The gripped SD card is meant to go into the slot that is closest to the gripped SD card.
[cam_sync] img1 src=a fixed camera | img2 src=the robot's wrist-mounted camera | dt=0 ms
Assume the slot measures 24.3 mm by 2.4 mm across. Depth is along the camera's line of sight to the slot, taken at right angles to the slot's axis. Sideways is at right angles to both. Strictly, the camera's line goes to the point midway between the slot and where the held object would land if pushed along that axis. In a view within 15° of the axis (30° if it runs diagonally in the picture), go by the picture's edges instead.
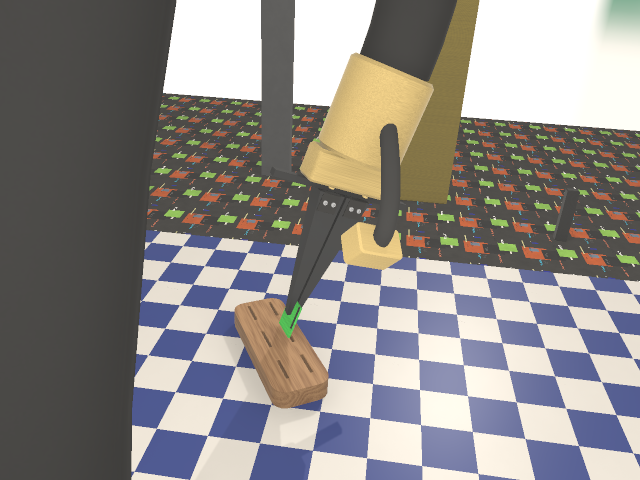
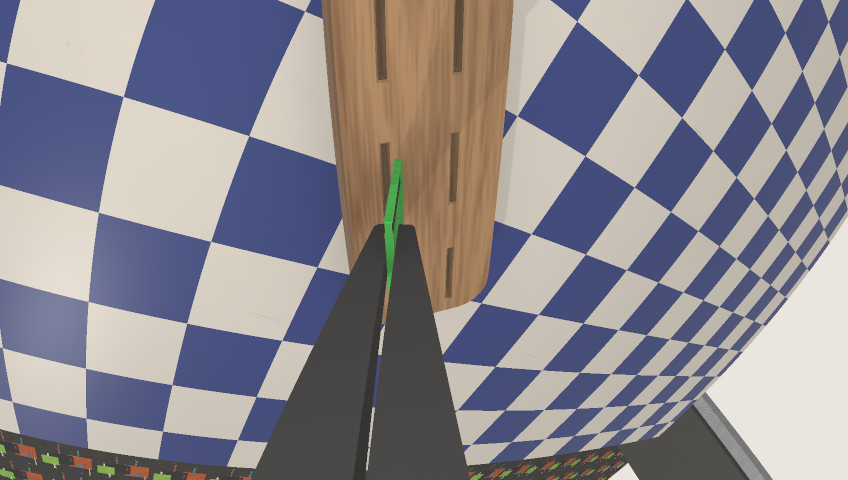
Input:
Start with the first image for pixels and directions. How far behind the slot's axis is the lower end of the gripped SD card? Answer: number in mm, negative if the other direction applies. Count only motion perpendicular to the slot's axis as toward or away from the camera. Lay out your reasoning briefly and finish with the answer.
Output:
The first image: leading end at x=284, y=330, slot at x=288, y=333
The second image: leading end at x=399, y=193, slot at x=387, y=181
Let g be the gap along the axis, d the offset away from the first image's camera, and s the offset to the right in the first image
s ≈ -4.4 mm
In the first image it looks 2.9 mm out along the axis: 0.8 g + 0.6 d = 2.9
In the second image it looks 1.4 mm across the axis (right is positive): -0.69 d - 0.73 s = 1.4
Solving: g = 1.7 mm, d = 2.6 mm
Answer: 2.6
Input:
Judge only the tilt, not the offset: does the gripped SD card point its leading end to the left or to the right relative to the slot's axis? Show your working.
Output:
Leading end at x=284, y=330
10 mm back along its center line: x=287, y=321
If it were straight, that would be at x=284, y=321
The difference has a component of 3.6 px to the right
At about 1.09 px/mm, that's 3.6 / 1.09 = 3.3 mm
Its rear end leans asin(3.3 / 10) = 19° that way, so its leading end points to the left
Answer: left
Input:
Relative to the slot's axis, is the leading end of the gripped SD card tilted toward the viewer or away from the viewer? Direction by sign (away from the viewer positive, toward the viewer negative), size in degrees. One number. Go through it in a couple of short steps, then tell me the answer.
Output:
Leading end at x=284, y=330
10 mm back along its center line: x=287, y=321
If it were straight, that would be at x=284, y=321
The difference has a component of 0.8 px away from the viewer
At about 0.65 px/mm, that's 0.8 / 0.65 = 1.2 mm
Its rear end leans asin(1.2 / 10) = 7° that way, so its leading end points toward the viewer
Answer: -7
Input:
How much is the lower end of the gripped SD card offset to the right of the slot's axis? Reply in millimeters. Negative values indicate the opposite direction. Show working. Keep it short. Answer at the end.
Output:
Leading end at x=284, y=330, slot at x=288, y=333
Gap along the axis ≈ 1.8 mm
Pushed straight in, it lands at x=284, y=331
Its miss has a component of 4.7 px to the left
Scale that way ≈ 1.09 px/mm
Offset = 4.7 / 1.09 = 4.3 mm
Answer: -4.3
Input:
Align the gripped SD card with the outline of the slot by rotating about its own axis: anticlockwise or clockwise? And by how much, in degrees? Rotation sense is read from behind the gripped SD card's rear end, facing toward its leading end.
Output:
0°
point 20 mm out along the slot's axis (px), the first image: x=289, y=315
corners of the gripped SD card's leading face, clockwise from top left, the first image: x=278, y=322, x=280, y=323, x=289, y=338, x=287, y=337
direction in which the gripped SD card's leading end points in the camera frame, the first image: [-0.37, 0.88, 0.31]
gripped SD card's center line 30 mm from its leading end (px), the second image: x=391, y=257
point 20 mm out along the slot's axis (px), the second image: x=407, y=217
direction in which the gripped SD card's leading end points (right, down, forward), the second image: [0.02, -0.61, 0.79]
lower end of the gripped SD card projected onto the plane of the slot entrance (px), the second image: x=398, y=190
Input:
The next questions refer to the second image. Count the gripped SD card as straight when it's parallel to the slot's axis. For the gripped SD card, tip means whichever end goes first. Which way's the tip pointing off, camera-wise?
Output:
Away from the camera.
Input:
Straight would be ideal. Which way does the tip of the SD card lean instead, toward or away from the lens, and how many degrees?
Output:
Away from the lens, 9°
